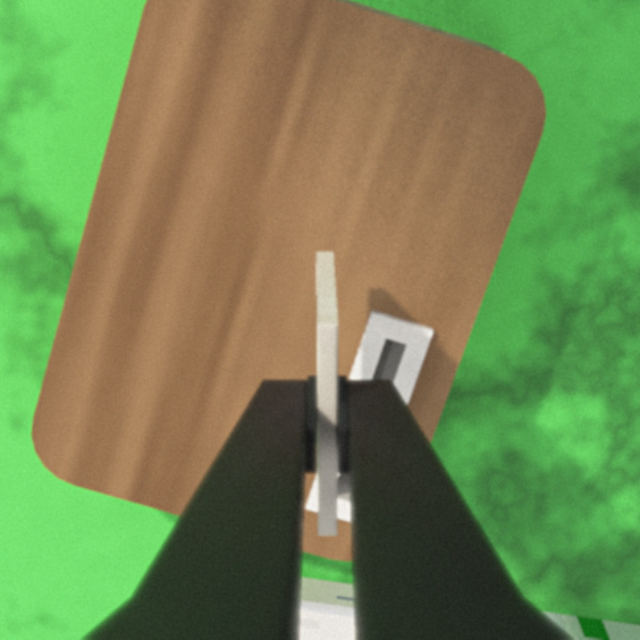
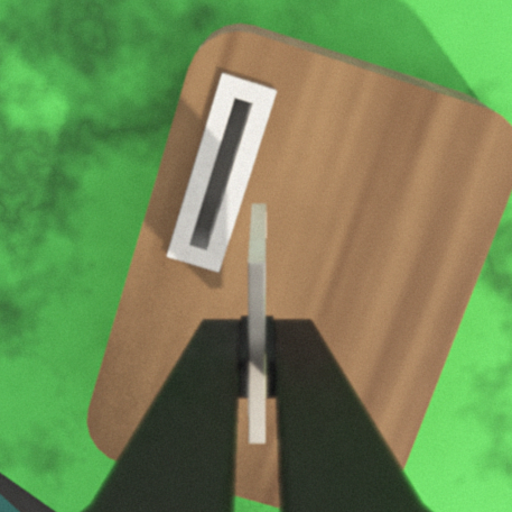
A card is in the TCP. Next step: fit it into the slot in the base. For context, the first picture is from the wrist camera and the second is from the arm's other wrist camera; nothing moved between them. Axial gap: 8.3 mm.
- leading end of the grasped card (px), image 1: (325, 340)
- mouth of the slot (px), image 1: (368, 421)
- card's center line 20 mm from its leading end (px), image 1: (326, 393)
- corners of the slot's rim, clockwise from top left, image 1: (385, 338), (406, 344), (351, 502), (331, 496)
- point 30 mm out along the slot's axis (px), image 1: (376, 516)
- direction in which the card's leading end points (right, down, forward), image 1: [-0.01, -0.26, 0.96]
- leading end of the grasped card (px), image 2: (258, 279)
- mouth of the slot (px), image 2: (220, 175)
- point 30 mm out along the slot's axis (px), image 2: (212, 221)
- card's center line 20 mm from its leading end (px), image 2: (257, 322)
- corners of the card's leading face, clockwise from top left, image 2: (252, 203), (265, 203), (265, 352), (252, 352)
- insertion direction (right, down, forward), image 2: [0.00, -0.26, 0.97]
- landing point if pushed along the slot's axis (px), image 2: (258, 264)
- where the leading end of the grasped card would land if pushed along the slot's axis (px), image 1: (325, 322)
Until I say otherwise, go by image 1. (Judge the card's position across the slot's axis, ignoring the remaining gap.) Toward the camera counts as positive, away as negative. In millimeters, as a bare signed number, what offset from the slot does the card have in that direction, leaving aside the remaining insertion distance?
14.9
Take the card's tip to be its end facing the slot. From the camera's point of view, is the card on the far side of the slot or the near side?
The near side
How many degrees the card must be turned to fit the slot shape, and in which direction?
17.5° clockwise
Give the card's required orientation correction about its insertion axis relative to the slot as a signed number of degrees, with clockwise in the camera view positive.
17.5°
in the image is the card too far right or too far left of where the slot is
too far left
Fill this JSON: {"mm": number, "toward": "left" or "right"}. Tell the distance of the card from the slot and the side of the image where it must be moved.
{"mm": 5.4, "toward": "right"}
